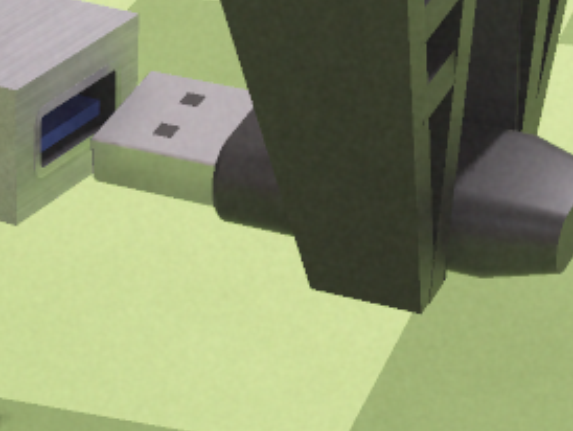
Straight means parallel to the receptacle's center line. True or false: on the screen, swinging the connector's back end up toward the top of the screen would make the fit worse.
True
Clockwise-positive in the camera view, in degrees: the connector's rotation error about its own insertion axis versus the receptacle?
-9°
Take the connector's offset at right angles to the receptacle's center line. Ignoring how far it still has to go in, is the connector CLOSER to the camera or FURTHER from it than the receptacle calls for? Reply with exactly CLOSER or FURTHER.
FURTHER
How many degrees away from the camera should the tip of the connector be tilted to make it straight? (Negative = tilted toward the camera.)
4°
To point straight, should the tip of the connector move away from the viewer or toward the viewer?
away
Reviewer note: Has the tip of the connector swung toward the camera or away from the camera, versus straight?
The tip has swung 4° toward the camera.
